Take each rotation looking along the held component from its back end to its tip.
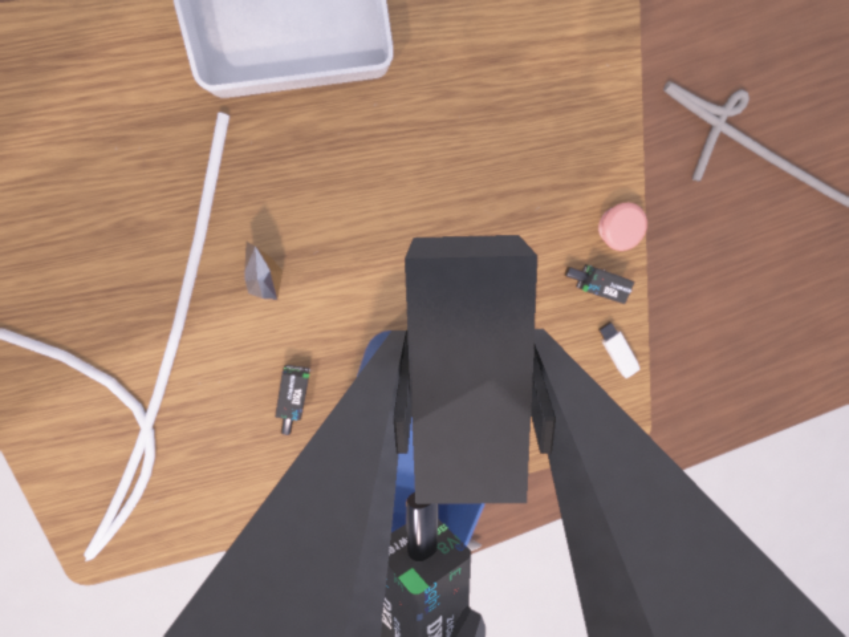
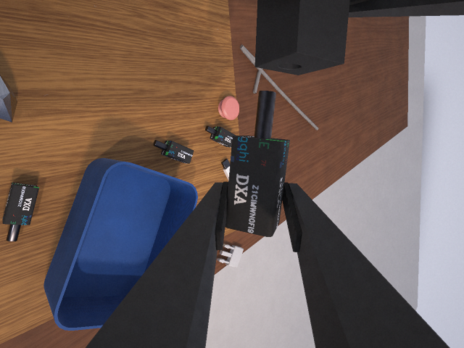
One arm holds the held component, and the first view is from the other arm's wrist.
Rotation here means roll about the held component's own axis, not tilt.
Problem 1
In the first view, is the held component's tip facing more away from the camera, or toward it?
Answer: toward
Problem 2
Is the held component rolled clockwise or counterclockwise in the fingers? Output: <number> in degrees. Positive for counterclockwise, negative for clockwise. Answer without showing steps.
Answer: 16
